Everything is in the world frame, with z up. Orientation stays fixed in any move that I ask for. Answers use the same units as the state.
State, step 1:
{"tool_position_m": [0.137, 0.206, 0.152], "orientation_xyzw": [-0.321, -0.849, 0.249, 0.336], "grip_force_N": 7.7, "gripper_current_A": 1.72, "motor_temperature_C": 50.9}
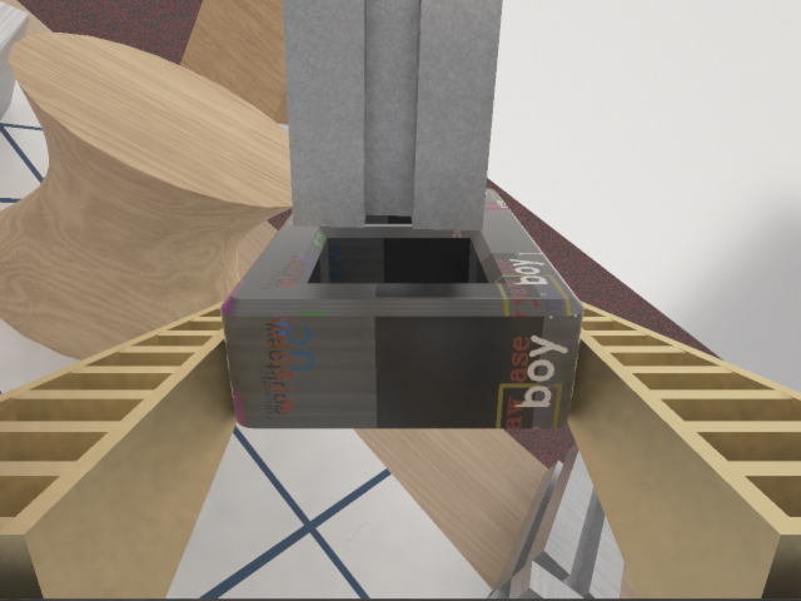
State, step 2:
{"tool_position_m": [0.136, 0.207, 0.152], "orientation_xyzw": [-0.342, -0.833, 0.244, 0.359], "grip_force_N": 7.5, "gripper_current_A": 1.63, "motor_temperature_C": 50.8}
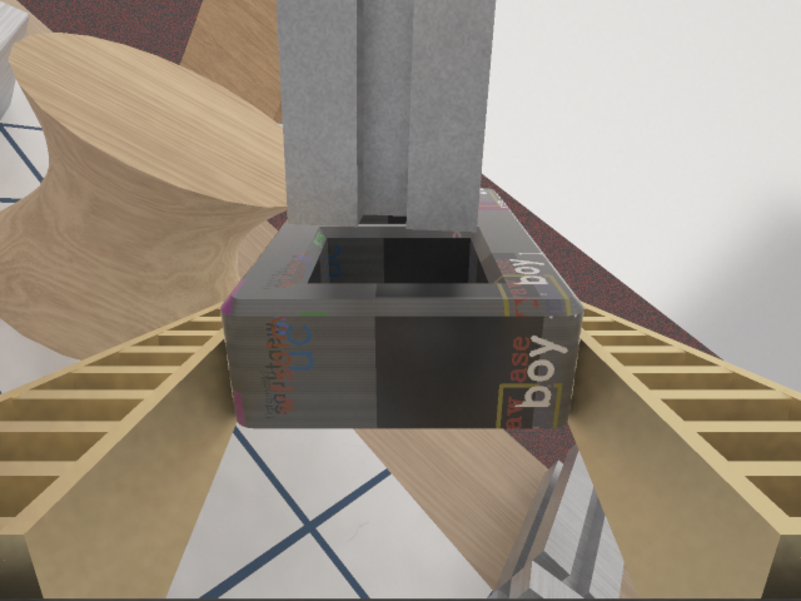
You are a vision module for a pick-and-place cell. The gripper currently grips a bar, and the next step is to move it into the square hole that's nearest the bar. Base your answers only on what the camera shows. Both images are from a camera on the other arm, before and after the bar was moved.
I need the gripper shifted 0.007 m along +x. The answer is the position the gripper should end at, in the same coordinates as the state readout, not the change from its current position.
[0.143, 0.207, 0.152]

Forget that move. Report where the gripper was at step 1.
[0.137, 0.206, 0.152]
